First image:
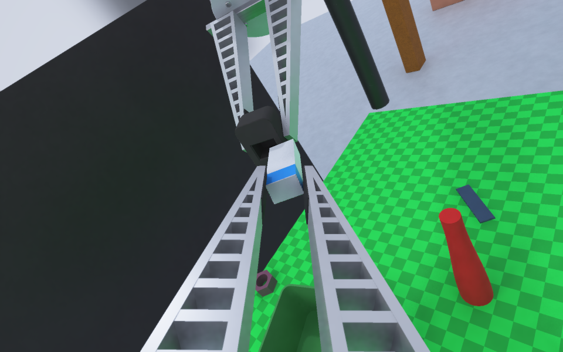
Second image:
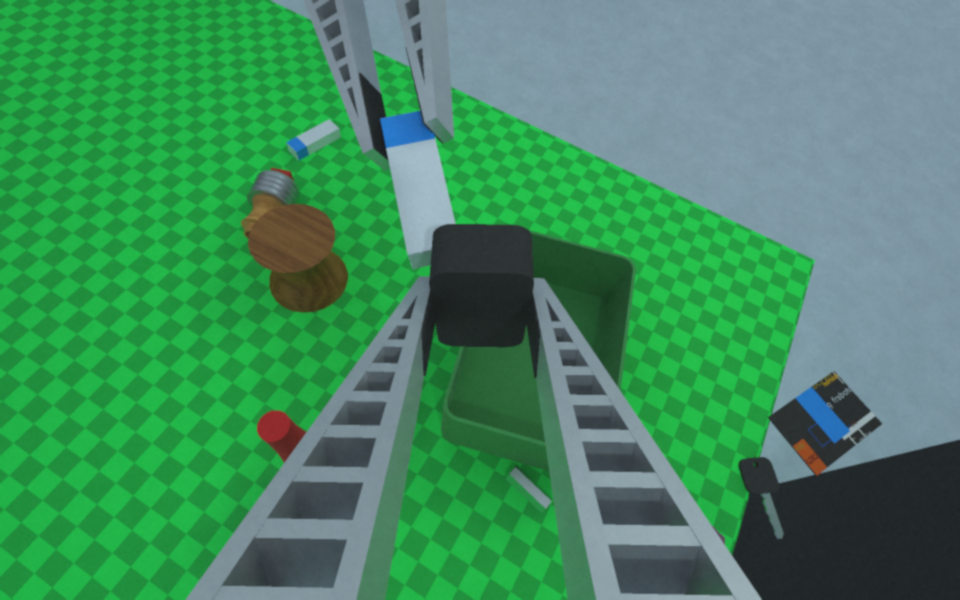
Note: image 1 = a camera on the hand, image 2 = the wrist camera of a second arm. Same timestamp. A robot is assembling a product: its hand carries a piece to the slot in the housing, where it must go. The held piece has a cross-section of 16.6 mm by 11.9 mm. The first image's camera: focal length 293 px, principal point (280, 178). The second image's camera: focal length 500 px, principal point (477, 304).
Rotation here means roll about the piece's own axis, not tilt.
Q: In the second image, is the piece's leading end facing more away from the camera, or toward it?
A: Toward

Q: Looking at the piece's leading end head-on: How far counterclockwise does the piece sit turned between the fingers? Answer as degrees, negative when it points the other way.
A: -23

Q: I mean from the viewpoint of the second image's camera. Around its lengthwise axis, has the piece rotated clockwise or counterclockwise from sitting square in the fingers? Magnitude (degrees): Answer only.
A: 23° clockwise

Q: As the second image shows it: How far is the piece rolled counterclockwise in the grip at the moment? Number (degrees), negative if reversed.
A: -23

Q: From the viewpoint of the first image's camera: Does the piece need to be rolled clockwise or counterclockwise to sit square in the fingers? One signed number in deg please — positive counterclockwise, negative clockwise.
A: -23
